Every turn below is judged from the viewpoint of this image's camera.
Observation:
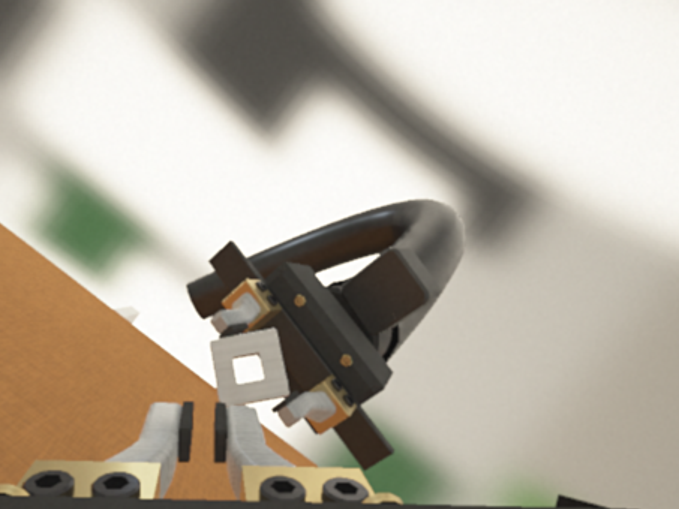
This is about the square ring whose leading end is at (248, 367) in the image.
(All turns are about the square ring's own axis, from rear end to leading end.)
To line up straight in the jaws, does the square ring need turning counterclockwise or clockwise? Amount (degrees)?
25° counterclockwise
